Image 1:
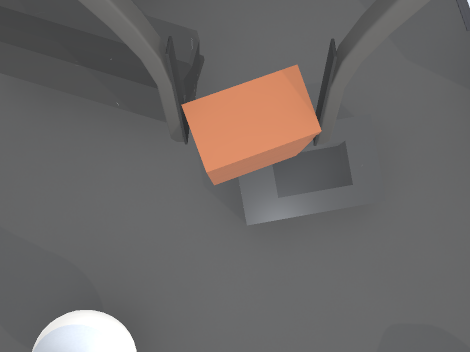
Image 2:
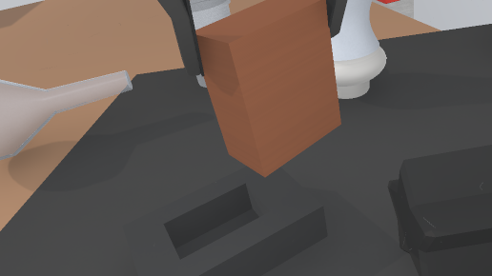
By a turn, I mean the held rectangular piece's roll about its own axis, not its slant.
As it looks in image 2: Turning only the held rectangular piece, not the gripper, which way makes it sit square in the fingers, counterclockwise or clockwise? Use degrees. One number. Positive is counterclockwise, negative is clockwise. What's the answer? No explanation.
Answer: -21
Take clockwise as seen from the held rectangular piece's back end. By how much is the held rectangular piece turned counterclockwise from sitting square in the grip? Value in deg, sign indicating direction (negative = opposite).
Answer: 21
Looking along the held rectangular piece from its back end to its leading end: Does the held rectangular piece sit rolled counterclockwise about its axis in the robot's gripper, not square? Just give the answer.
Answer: yes
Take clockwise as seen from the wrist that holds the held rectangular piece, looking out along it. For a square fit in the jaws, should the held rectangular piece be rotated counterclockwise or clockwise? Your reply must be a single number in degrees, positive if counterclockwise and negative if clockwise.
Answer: -21
